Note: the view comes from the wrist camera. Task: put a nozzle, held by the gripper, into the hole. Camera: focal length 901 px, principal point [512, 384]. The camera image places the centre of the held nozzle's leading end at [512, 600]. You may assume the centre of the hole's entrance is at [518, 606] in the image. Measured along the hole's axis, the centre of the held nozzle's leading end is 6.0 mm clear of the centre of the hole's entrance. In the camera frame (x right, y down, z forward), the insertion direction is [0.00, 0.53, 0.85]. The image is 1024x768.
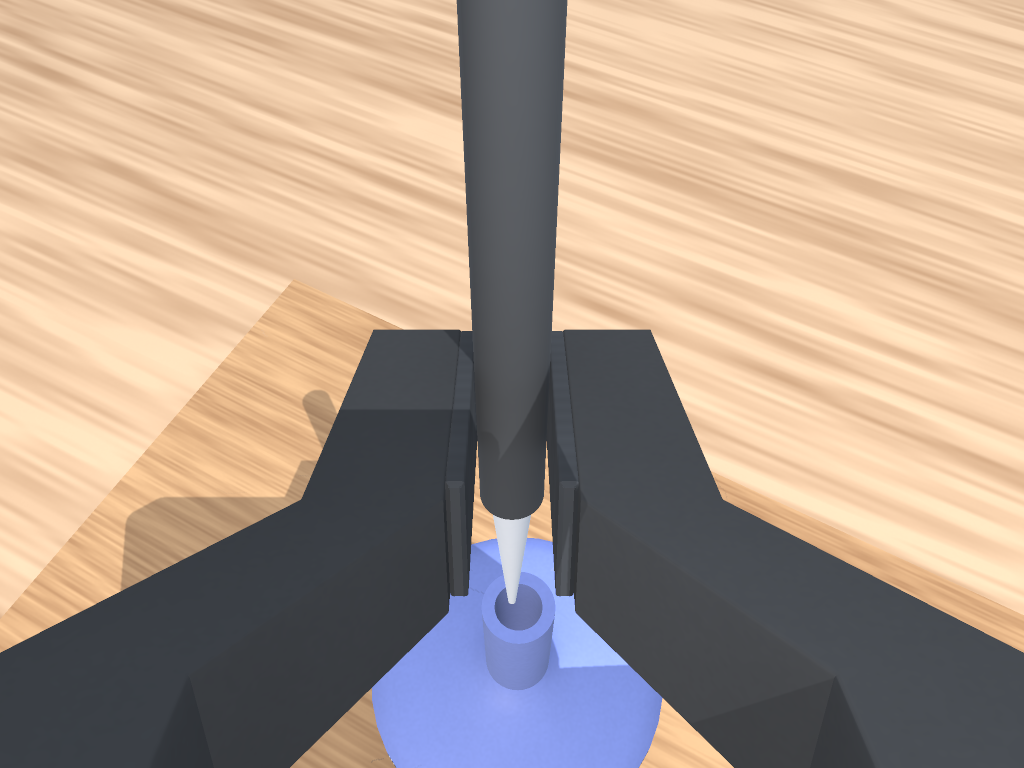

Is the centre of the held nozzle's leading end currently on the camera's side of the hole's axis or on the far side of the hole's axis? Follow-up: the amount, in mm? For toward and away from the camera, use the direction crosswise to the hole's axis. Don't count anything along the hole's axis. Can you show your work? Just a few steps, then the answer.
Tip at [512, 600], hole at [518, 606]
Gap along the axis ≈ 6.0 mm
Pushed straight in, it lands at [511, 613]
Its miss has a component of 6.8 px towards the camera
Scale that way ≈ 6.33 px/mm
Offset = 6.8 / 6.33 = 1.1 mm
So: Camera's side, 1.1 mm
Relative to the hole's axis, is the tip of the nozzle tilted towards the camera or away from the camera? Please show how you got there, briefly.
Tip at [512, 600]
50 mm back along its center line: [512, 378]
If it were straight, that would be at [512, 438]
The difference has a component of 62.4 px away from the camera
At about 8.22 px/mm, that's 62.4 / 8.22 = 7.6 mm
Its rear end leans asin(7.6 / 50) = 9° that way, so its tip points towards the camera
So: Towards
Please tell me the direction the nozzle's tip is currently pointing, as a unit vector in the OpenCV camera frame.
[0.00, 0.66, 0.75]
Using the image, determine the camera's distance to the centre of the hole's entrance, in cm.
14.4 cm
